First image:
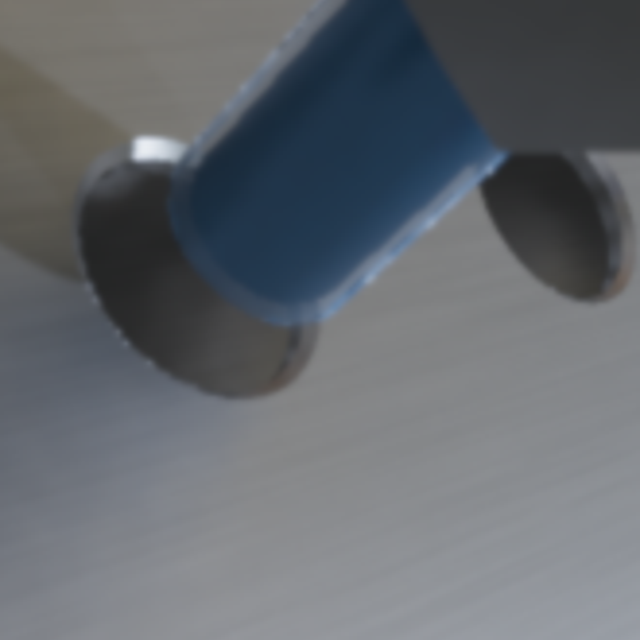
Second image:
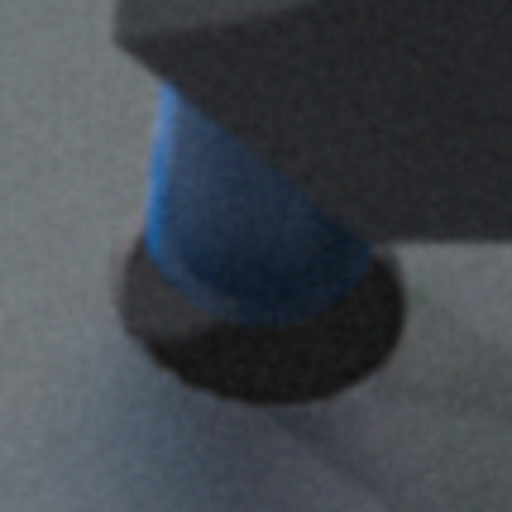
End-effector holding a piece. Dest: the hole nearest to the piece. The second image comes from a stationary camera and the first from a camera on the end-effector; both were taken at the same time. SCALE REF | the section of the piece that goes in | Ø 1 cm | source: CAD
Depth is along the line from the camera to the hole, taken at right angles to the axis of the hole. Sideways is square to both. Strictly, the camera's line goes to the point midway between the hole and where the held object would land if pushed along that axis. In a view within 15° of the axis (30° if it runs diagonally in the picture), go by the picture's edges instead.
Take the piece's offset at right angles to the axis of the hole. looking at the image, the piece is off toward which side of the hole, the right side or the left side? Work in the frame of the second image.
the left side

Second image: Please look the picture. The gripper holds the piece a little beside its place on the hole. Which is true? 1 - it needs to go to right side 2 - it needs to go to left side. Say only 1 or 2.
1

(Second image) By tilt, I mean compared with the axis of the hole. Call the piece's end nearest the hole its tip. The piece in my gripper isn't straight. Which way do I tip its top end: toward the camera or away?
Away from the camera.

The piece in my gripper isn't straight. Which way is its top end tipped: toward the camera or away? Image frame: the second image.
Toward the camera.

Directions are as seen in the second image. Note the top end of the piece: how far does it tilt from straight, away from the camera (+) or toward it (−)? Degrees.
-7°
